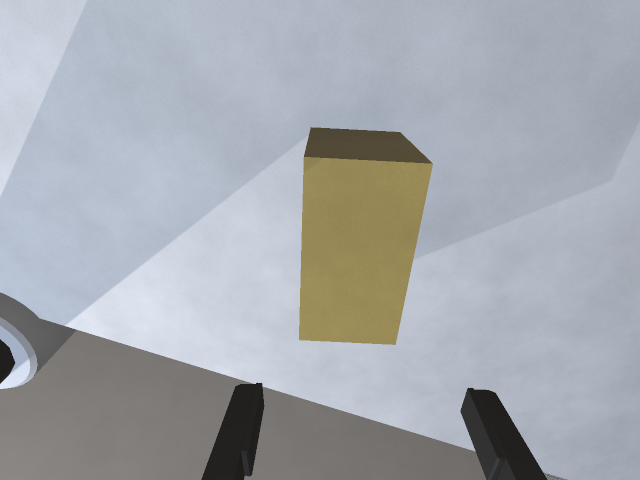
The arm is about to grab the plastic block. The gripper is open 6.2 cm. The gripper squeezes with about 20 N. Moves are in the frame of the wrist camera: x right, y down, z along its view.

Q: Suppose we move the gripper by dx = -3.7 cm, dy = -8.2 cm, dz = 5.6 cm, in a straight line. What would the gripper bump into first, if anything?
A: The plastic block
